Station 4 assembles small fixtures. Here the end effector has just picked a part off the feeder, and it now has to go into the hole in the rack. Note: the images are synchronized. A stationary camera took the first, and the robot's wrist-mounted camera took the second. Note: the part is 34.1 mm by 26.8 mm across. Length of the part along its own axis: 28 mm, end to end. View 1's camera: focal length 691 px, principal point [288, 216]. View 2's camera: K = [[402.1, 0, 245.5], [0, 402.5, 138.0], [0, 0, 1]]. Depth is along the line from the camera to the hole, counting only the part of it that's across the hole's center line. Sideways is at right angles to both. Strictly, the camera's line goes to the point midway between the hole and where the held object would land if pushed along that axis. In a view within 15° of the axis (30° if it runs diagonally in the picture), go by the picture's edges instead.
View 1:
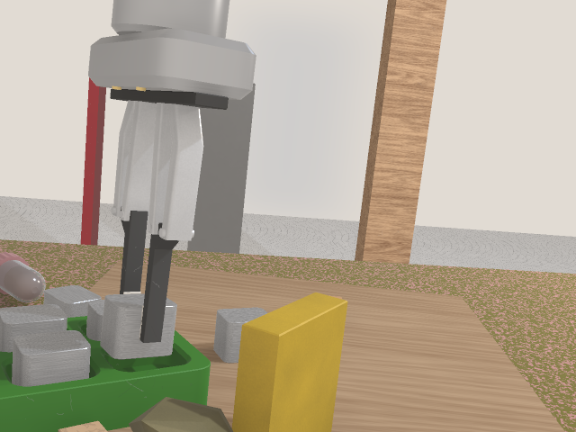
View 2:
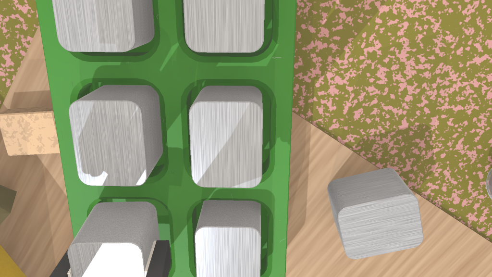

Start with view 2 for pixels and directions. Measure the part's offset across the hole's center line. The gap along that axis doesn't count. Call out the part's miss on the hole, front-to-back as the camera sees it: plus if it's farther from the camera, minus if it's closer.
-5.1 mm
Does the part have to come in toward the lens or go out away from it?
out
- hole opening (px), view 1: [145, 355]
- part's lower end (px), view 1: [136, 349]
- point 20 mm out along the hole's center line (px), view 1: [148, 320]
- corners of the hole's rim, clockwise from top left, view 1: [99, 348], [168, 339], [192, 362], [120, 372]
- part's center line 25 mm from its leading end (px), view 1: [140, 305]
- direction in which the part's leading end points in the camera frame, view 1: [-0.12, 0.99, 0.11]
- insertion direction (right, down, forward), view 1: [-0.11, 0.98, 0.19]
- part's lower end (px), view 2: [128, 235]
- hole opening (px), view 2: [132, 241]
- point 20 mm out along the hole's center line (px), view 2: [117, 270]
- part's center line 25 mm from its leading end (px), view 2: [111, 275]
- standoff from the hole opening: 3.8 mm
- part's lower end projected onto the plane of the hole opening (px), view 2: [131, 230]
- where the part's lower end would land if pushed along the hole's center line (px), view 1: [135, 356]
